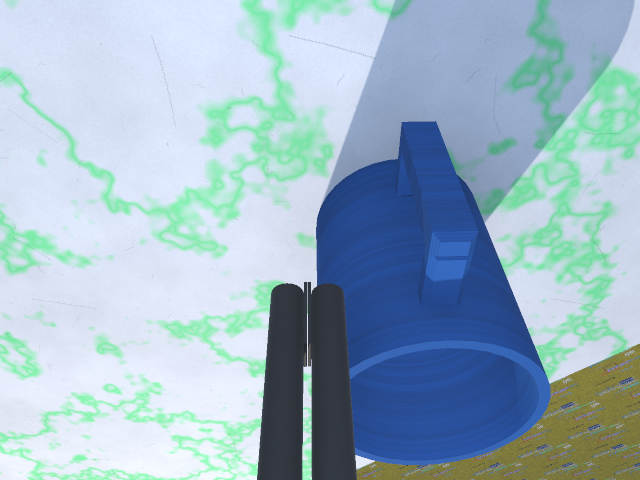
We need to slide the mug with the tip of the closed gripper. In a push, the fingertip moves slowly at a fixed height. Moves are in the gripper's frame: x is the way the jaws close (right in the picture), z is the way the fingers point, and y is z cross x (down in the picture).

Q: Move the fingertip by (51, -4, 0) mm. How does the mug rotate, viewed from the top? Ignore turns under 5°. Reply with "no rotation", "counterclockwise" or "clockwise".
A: clockwise

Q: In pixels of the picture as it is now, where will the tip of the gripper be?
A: (481, 284)

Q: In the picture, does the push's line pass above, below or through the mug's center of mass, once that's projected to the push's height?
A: Above it

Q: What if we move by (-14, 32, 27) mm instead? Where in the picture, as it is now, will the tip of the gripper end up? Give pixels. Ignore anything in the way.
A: (270, 299)

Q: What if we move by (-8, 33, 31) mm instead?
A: (285, 295)

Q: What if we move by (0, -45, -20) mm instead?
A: (307, 219)

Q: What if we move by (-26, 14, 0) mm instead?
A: (226, 325)
